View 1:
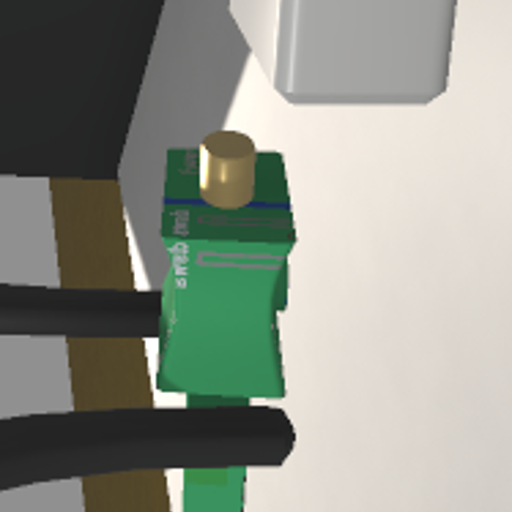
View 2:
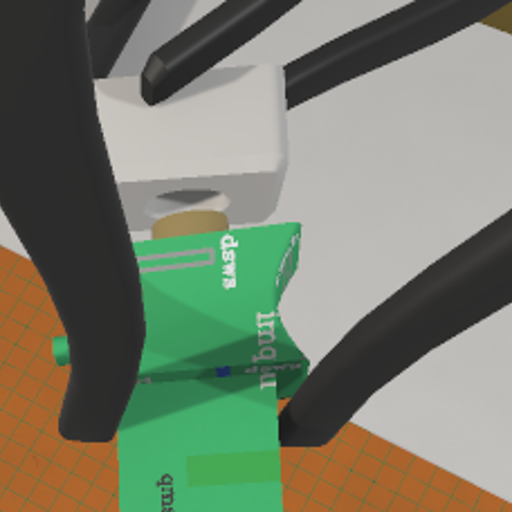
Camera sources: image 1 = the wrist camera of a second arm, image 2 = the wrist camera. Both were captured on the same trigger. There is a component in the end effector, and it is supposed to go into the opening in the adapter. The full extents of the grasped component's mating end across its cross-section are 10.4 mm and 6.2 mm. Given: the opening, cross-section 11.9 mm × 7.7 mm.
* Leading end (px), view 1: x=228, y=144
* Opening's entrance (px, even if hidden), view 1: x=337, y=70
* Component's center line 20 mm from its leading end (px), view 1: x=221, y=300
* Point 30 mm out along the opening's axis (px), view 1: x=316, y=309
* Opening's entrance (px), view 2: x=185, y=205
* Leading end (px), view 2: x=189, y=221
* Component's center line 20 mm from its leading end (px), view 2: x=194, y=357
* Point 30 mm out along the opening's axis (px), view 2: x=192, y=393
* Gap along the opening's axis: 9.1 mm
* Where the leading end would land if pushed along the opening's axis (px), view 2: x=187, y=162
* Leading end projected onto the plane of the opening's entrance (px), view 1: x=233, y=68
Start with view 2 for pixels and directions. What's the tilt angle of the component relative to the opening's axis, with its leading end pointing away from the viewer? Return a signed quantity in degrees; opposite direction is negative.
-0.4
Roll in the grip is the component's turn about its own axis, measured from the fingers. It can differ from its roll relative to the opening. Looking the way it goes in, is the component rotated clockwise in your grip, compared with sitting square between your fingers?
No
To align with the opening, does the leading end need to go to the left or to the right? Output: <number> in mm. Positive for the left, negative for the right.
+0.4
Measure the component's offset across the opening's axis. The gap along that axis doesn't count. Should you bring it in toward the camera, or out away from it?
Out away from it
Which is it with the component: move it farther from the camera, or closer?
Move it farther from the camera, 11.5 mm.
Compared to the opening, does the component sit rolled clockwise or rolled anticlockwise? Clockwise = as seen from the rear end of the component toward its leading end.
Anticlockwise
